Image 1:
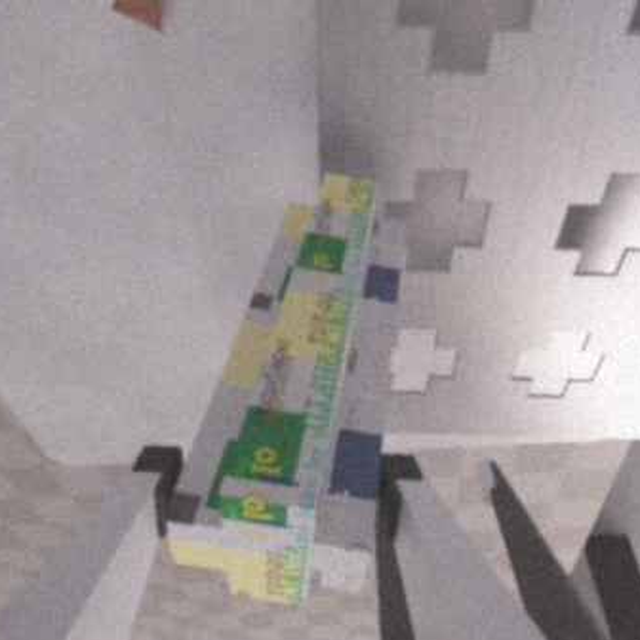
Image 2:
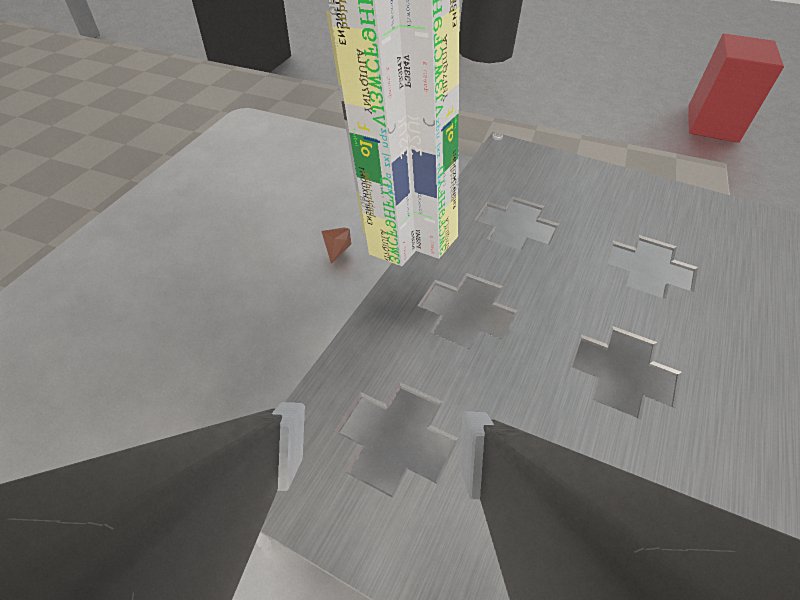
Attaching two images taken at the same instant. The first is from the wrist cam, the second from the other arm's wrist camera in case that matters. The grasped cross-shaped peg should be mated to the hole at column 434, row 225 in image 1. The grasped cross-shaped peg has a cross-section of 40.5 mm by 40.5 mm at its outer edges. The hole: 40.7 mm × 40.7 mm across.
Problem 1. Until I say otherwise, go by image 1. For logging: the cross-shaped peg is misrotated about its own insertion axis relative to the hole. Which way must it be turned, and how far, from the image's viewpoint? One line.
counterclockwise 5 degrees
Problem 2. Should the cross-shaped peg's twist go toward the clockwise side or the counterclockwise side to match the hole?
counterclockwise
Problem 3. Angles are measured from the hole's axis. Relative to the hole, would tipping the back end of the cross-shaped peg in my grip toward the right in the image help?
Yes
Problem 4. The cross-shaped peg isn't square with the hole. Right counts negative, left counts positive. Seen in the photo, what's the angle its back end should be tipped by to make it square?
-6°
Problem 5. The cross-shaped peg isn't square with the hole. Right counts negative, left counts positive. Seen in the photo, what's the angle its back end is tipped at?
6°
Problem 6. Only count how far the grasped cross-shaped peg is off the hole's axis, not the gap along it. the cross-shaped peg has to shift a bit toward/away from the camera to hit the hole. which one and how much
away, 14 mm
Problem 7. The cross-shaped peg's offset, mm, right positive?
-33 mm
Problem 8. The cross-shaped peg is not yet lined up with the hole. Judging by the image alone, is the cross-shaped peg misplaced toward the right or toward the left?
Toward the left
